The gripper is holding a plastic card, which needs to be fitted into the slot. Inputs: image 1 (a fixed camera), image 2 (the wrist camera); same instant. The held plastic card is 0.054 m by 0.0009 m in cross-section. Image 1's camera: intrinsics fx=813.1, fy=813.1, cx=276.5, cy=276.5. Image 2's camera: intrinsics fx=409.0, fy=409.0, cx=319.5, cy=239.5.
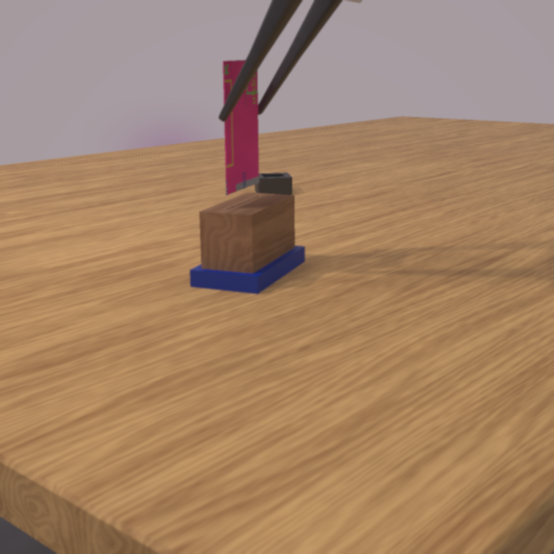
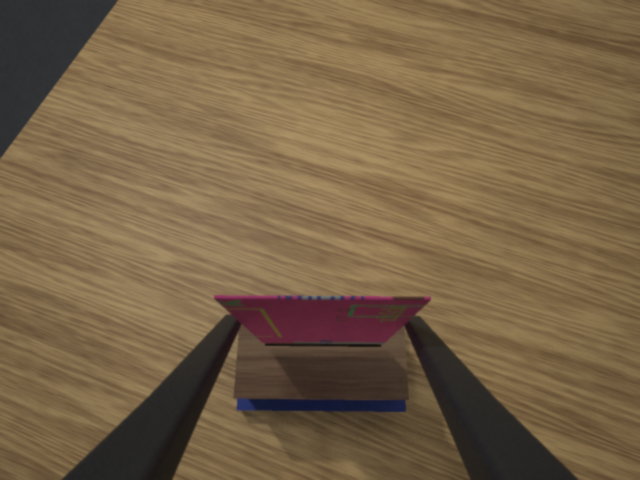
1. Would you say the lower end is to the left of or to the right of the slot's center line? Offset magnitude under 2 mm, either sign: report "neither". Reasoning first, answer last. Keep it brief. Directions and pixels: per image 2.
Lower end at (323, 342), slot at (323, 345)
Gap along the axis ≈ 9.5 mm
Pushed straight in, it lands at (323, 345)
Its miss has a component of 0.0 px right
Scale that way ≈ 2.15 px/mm
Offset = 0.0 / 2.15 = 0.0 mm
Answer: neither
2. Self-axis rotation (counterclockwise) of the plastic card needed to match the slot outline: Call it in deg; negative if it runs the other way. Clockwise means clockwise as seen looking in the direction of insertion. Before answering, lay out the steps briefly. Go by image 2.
Across its lower end, its midline runs from (265, 341) to (380, 342)
Matched to the slot, that would run from (265, 341) to (380, 342)
So it's rolled about 0°
Answer: 0
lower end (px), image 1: (243, 188)
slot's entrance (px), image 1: (243, 202)
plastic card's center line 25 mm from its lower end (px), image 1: (242, 152)
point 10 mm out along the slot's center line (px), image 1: (243, 188)
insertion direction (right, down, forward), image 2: [0.00, 0.37, 0.93]
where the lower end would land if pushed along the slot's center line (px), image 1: (243, 202)
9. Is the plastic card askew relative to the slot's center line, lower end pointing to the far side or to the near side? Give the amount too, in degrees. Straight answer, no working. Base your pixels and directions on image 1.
0°
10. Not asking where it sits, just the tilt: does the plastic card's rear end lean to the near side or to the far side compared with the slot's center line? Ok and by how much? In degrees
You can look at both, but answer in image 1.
0°
